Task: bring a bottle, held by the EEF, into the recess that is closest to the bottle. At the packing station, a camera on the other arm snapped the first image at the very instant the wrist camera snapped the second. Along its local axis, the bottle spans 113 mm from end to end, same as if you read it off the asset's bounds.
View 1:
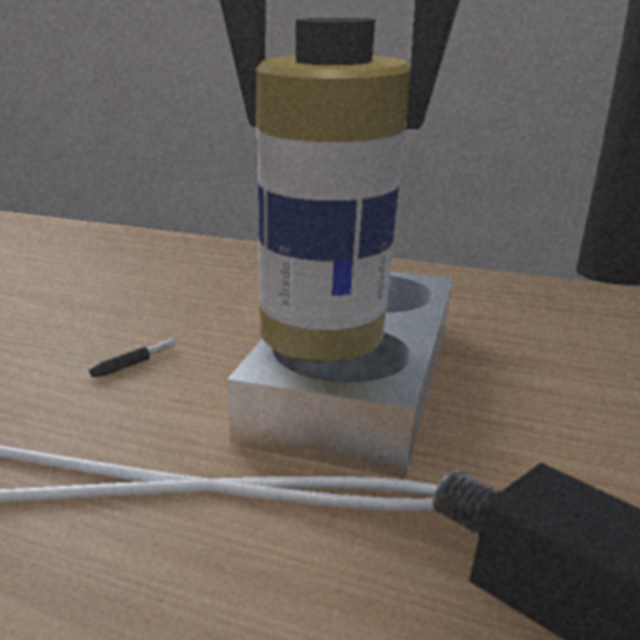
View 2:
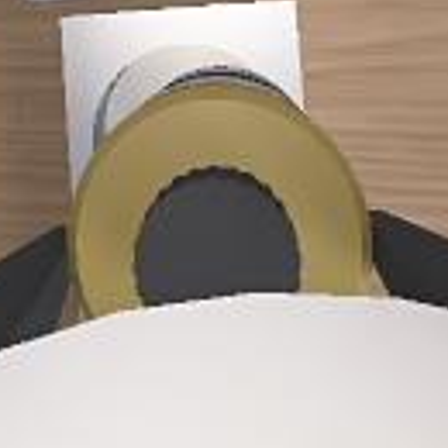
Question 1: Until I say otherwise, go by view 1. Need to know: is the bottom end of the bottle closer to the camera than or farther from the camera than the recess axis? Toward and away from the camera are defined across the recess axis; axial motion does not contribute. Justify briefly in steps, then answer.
Leading end at (321, 334), recess at (341, 350)
Gap along the axis ≈ 3.9 mm
Pushed straight in, it lands at (320, 343)
Its miss has a component of 6.1 px farther from the camera
Scale that way ≈ 0.99 px/mm
Offset = 6.1 / 0.99 = 6.2 mm
Final answer: farther
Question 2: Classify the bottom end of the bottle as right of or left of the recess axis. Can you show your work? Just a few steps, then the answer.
Leading end at (321, 334), recess at (341, 350)
Gap along the axis ≈ 3.9 mm
Pushed straight in, it lands at (320, 343)
Its miss has a component of 21.0 px left
Scale that way ≈ 2.39 px/mm
Offset = 21.0 / 2.39 = 8.8 mm
Final answer: left
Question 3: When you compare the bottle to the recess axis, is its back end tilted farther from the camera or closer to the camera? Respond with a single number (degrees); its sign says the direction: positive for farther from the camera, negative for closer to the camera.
-3
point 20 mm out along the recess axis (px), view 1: (344, 304)
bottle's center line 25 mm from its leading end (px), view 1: (323, 278)
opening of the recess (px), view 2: (187, 140)
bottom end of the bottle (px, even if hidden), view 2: (222, 155)
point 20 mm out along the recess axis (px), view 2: (185, 154)
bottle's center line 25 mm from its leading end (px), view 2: (221, 169)
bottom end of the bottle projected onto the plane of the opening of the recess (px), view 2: (222, 152)
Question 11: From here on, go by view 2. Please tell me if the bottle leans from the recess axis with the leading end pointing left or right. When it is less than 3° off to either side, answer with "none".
none
